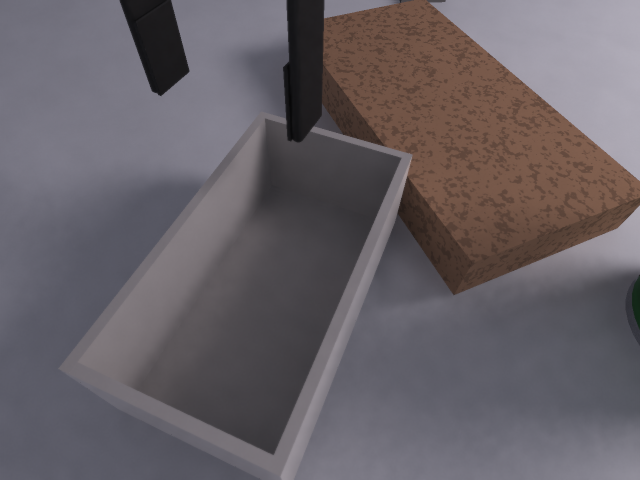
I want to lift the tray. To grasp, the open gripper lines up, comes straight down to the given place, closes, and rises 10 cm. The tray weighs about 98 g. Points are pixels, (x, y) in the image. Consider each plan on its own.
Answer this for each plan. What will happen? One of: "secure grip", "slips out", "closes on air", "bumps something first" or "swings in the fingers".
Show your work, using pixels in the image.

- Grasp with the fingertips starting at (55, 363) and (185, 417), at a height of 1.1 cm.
Way in: a finger hits the tray at (142, 409).
Answer: bumps something first

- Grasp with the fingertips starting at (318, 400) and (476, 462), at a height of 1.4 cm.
Way in: a finger hits the tray at (305, 398).
Answer: bumps something first

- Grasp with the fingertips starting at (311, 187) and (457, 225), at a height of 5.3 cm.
Way in: clear.
Between the pads: nothing. They close 0.3 cm short of it.
Answer: closes on air
